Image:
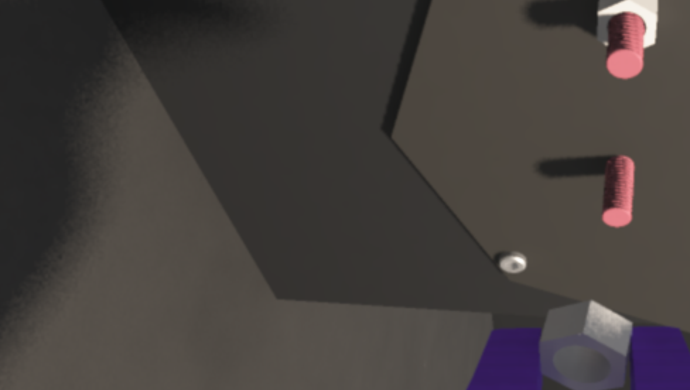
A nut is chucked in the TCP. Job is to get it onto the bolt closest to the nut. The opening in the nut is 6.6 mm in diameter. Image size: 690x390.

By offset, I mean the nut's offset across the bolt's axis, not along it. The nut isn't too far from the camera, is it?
No, it isn't.

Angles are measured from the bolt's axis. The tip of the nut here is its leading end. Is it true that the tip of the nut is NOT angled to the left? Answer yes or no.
yes

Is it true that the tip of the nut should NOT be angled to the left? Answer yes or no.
no

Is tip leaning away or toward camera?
away

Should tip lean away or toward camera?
toward

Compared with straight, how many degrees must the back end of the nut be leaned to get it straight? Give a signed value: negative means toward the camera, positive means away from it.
+9°

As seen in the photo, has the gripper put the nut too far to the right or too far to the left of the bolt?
It has put it too far to the left.

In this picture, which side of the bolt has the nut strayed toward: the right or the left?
It has strayed toward the left.

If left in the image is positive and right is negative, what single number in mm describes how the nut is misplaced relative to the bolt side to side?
+1.8 mm
